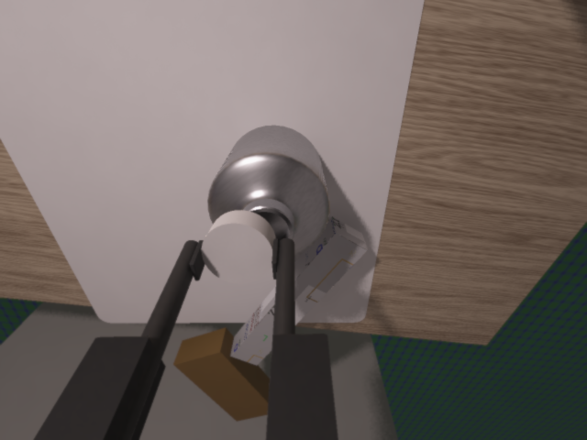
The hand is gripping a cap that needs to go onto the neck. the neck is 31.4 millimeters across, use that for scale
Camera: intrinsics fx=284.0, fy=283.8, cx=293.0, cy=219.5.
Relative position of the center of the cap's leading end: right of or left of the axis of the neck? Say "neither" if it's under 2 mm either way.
left
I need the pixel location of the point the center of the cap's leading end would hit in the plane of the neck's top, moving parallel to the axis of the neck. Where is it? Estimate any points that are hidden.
(244, 235)
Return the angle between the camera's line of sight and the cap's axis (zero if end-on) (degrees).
32.2°
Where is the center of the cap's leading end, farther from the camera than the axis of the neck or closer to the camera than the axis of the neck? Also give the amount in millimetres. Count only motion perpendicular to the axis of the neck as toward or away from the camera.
farther, 5.3 mm
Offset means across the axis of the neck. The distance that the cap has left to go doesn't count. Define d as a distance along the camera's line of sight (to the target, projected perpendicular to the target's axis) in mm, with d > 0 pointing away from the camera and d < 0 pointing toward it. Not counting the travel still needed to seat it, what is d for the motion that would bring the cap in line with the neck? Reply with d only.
-5.3
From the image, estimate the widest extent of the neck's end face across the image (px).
55 px
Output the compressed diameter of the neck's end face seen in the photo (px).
45 px
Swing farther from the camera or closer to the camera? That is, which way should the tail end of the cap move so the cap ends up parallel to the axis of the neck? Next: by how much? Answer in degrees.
farther, 4.9°
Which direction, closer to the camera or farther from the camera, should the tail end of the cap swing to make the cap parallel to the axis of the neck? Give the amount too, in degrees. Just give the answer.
farther, 4.9°
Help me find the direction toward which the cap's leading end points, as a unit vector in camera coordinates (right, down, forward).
[0.03, -0.44, 0.90]
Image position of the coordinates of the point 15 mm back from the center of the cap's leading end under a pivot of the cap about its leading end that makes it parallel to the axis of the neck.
(238, 257)
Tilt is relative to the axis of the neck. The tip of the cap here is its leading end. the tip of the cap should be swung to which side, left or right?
left
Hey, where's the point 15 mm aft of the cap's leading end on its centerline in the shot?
(237, 255)
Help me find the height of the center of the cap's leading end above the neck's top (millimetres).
3.7 mm
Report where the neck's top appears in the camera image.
(265, 232)
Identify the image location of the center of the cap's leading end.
(243, 239)
